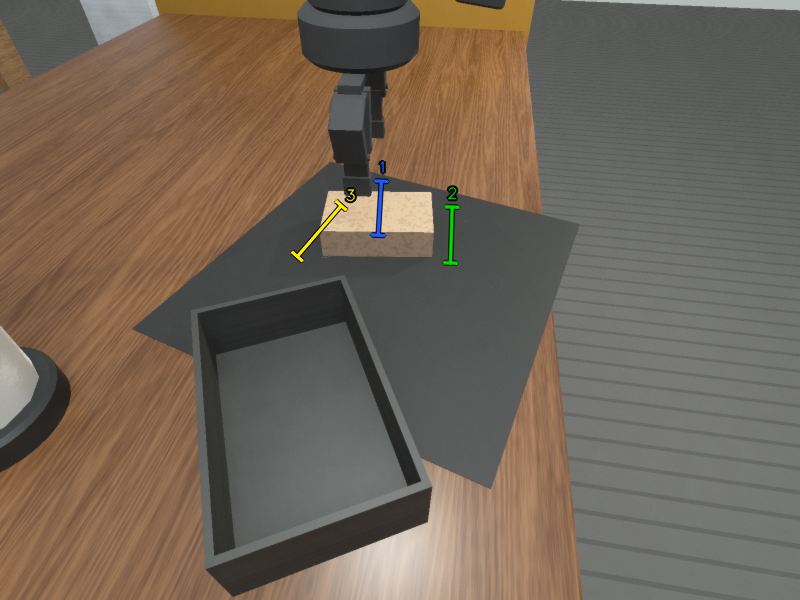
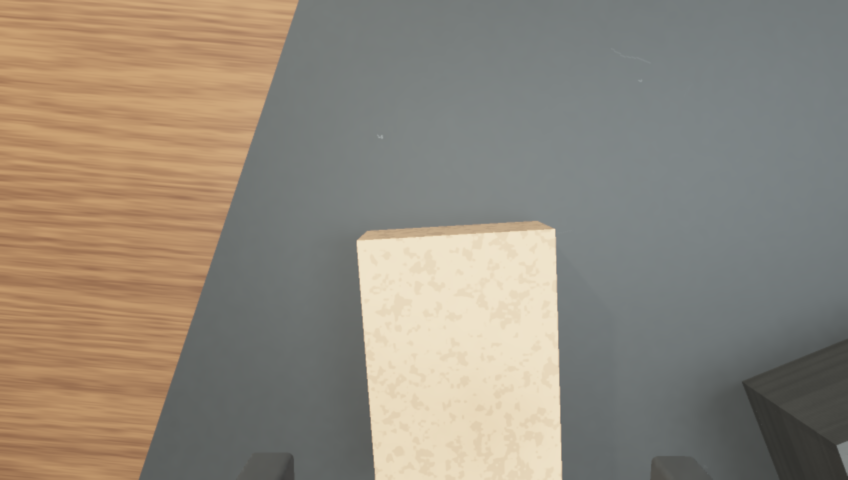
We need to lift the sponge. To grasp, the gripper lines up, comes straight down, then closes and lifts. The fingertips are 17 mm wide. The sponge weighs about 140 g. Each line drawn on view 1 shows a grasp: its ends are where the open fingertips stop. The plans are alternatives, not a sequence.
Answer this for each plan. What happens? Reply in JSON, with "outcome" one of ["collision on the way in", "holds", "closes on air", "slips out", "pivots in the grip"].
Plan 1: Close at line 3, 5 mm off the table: {"outcome": "slips out"}
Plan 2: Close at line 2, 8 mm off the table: {"outcome": "closes on air"}
